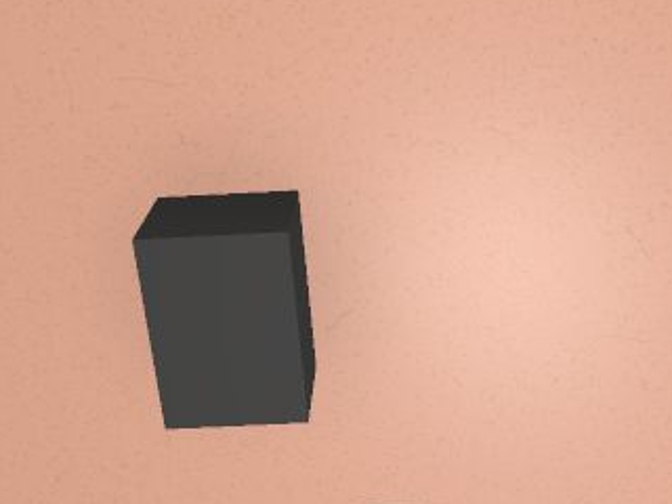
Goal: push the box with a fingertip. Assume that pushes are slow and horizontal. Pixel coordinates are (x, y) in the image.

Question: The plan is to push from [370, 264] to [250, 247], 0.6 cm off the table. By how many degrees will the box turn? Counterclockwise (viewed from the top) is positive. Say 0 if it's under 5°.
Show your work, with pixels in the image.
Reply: In the image, it goes mostly left.
The center of mass is at [232, 308]. Projected to the push's height, it's at [237, 294].
The push's line passes above the center of mass.
Pushing left, above the center of mass, turns it counterclockwise.
Answer: 38
